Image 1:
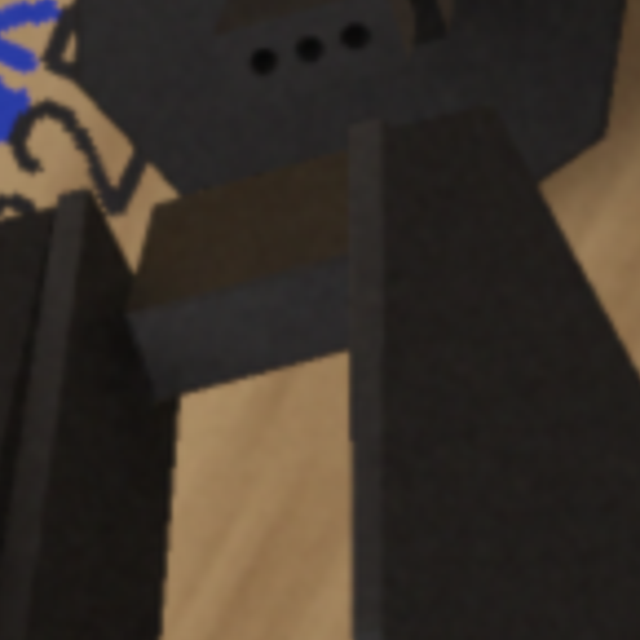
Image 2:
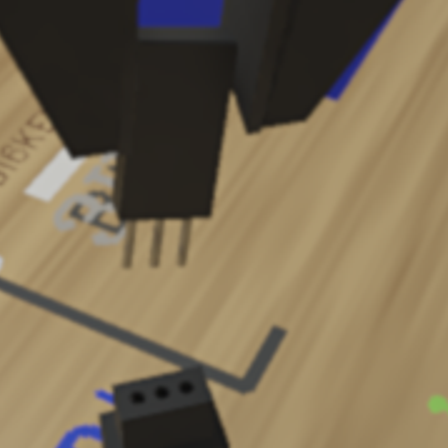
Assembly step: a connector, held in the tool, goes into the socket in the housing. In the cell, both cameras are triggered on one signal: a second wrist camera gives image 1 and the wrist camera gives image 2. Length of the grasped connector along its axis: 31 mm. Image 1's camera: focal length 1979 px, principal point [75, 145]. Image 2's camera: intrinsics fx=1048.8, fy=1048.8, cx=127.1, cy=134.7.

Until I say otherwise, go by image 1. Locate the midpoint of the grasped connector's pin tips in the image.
[260, 183]
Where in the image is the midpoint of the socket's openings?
[310, 50]
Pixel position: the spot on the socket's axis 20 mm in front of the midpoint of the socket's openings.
[279, 166]
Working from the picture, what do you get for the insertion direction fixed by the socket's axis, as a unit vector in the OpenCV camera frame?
[0.20, -0.41, 0.89]
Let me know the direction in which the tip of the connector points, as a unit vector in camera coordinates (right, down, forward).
[0.09, -0.19, 0.98]
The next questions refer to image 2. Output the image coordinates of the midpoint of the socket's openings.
[162, 392]
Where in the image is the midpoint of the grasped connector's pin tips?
[153, 265]
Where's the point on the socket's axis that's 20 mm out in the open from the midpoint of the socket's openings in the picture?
[159, 296]
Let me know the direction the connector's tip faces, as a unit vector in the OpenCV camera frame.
[-0.10, 0.88, 0.46]
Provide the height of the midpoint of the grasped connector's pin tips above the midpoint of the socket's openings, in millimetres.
25
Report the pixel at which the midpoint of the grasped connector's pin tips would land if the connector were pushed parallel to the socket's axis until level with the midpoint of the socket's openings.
[158, 386]
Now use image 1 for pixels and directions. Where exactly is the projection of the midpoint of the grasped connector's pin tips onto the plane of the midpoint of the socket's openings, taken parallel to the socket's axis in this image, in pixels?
[301, 37]
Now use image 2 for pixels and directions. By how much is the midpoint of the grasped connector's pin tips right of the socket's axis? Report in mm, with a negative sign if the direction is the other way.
-1
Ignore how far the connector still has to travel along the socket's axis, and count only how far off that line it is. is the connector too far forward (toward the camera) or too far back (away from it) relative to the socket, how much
too far back, 1 mm
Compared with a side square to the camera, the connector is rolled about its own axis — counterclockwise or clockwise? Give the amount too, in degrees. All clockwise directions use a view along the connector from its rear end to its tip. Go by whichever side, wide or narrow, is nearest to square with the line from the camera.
17° counterclockwise
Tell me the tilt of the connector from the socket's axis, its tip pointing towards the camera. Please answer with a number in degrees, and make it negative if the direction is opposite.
13
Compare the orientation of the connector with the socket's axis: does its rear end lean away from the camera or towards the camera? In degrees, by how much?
13° away
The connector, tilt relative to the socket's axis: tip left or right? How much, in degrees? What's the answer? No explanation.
8° left
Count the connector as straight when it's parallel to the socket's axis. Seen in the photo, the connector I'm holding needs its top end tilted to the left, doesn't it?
Yes
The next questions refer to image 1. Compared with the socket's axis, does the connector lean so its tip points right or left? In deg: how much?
3° left
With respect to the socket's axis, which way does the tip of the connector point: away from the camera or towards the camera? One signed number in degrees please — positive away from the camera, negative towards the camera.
14
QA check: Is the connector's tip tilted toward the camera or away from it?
The tip is tilted 14° away from the camera.
